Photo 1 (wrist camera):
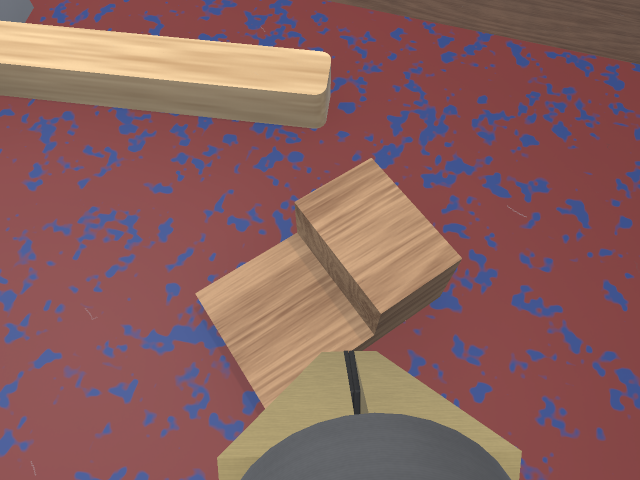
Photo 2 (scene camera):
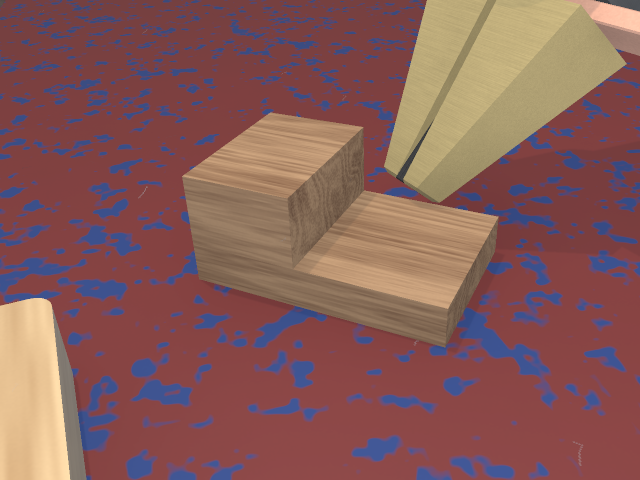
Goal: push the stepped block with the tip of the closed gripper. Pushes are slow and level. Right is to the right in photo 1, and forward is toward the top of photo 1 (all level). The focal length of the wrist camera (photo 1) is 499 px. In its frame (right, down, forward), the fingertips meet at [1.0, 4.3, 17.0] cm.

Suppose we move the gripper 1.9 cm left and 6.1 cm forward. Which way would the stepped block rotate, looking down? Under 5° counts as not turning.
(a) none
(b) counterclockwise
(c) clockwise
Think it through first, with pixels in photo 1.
The push goes from [348, 366] to [295, 211].
In photo 1, it goes mostly up.
The center of mass is at [342, 274].
The push's line passes left of the center of mass.
Pushing up, left of the center of mass, turns it clockwise.
Answer: c

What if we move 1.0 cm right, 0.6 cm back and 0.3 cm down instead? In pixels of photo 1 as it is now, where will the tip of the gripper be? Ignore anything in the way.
[379, 386]

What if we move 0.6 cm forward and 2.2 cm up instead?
[351, 331]

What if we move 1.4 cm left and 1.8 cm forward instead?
[308, 315]

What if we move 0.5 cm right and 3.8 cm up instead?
[375, 334]

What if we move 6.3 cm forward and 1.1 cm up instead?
[345, 194]

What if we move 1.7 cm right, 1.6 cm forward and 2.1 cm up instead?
[404, 301]
